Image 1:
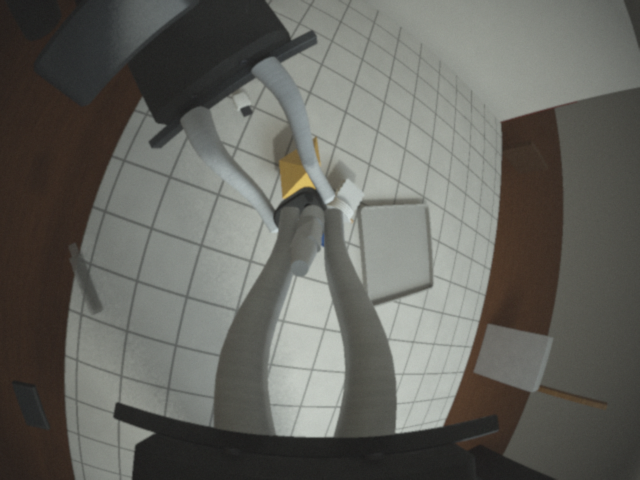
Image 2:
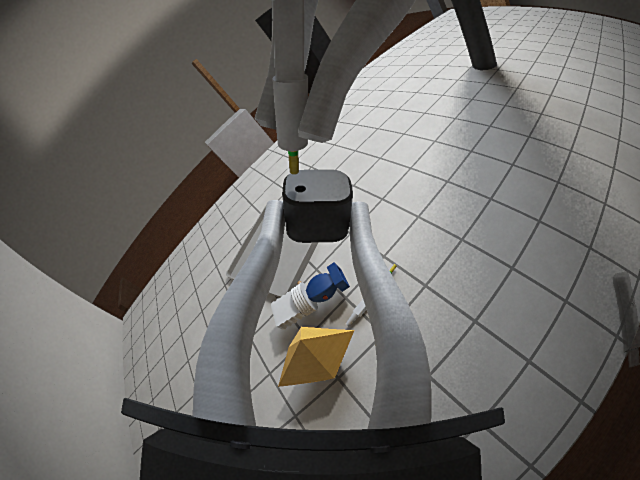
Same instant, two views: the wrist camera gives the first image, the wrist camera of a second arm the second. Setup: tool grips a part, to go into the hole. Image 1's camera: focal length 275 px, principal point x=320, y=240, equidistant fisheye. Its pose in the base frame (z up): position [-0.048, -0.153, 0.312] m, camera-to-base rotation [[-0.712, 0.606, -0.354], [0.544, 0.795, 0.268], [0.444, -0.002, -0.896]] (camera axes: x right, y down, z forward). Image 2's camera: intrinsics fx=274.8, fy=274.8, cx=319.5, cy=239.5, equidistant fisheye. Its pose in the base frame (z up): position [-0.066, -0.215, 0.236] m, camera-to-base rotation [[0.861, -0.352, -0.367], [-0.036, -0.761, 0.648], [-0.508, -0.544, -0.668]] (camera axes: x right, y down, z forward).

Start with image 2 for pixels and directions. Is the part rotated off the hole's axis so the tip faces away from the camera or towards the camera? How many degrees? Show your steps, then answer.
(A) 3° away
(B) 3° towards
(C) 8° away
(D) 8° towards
If it were straight, the part would be seen about 55° from end-on
It's seen about 52° from end-on
Its back end leans 55 - 52 = 3° towards the camera, so its tip points away from the camera
So: A

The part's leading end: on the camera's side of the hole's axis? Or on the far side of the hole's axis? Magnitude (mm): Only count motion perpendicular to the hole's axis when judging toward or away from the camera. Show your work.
Tip at x=294, y=171, hole at x=300, y=188
Gap along the axis ≈ 6.3 mm
Pushed straight in, it lands at x=295, y=184
Its miss has a component of 4.6 px away from the camera
Scale that way ≈ 1.57 px/mm
Offset = 4.6 / 1.57 = 2.9 mm
So: 2.9 mm to the far side

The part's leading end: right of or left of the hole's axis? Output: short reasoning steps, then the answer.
Tip at x=294, y=171, hole at x=300, y=188
Gap along the axis ≈ 6.3 mm
Pushed straight in, it lands at x=295, y=184
Its miss has a component of 5.1 px left
Scale that way ≈ 2.55 px/mm
Offset = 5.1 / 2.55 = 2.0 mm
So: Left
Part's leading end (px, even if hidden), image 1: x=314, y=211
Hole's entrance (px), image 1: x=308, y=207
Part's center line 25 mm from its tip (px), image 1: x=311, y=222
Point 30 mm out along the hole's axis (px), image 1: x=305, y=221
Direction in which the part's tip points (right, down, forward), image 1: [0.02, -0.28, 0.96]
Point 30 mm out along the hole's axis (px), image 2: x=297, y=117
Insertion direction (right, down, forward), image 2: [-0.01, 0.65, 0.76]
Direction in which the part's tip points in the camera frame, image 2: [-0.02, 0.61, 0.79]
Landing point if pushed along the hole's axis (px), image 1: x=314, y=209

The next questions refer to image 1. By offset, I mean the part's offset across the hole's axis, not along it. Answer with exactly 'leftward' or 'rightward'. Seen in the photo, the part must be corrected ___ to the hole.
leftward
